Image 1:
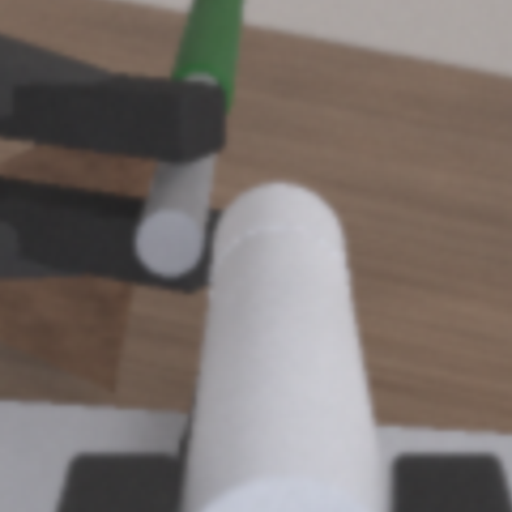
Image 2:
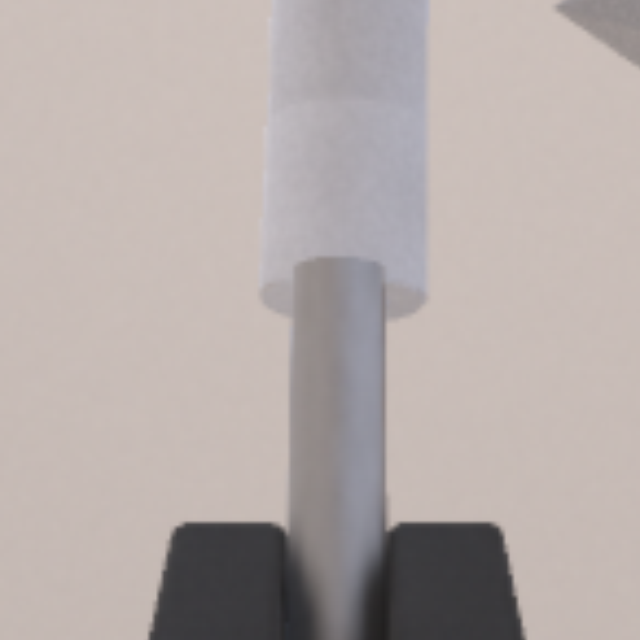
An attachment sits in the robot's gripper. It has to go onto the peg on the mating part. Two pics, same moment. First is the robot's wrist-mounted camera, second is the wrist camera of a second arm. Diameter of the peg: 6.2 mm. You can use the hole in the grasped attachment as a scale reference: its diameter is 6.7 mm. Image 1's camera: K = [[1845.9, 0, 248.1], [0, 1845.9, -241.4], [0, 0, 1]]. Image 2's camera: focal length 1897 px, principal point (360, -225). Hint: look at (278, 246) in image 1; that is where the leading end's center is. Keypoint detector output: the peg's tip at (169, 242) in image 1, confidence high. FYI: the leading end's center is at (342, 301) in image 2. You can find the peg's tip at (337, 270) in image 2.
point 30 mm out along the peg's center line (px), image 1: (146, 355)
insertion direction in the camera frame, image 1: [0.02, -0.03, 1.00]
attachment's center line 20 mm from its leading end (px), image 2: (348, 45)
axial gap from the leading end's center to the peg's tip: 0.8 mm
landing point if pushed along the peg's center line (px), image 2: (342, 312)
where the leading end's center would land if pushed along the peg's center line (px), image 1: (278, 244)
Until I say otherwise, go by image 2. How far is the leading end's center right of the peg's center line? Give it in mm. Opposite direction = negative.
0.4
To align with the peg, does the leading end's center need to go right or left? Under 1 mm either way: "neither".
neither
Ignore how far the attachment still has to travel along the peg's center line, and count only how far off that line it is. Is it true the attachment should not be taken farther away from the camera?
Yes
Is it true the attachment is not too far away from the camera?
No
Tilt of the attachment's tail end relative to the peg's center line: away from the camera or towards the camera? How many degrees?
0 degrees
